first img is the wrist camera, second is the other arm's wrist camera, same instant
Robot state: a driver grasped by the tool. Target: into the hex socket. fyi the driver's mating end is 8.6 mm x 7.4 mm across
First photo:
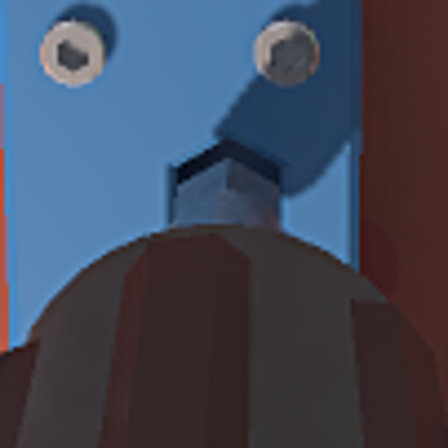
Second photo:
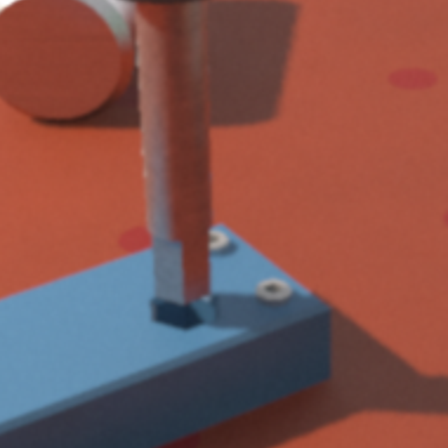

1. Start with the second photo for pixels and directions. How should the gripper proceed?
It's lined up and straight, so guide it straight in.
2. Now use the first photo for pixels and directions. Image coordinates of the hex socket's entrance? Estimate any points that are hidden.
(228, 198)
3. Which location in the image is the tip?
(228, 212)
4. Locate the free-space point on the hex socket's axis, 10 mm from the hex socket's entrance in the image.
(227, 234)
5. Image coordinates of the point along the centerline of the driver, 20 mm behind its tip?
(225, 290)
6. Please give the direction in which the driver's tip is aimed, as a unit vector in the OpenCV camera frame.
[0.00, -0.38, 0.92]
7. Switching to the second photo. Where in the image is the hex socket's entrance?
(185, 308)
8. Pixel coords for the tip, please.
(182, 289)
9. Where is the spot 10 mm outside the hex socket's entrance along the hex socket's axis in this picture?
(182, 244)
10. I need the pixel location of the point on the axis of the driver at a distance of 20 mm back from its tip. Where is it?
(177, 156)
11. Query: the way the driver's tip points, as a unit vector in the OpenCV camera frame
[0.06, 0.88, 0.48]
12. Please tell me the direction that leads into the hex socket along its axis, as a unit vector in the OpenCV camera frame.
[0.06, 0.88, 0.48]
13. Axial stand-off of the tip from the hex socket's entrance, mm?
3 mm
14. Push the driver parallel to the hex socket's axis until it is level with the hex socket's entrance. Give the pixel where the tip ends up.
(183, 309)
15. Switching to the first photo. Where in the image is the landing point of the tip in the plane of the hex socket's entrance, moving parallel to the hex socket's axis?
(228, 201)
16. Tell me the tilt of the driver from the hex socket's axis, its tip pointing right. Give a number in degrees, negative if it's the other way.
0
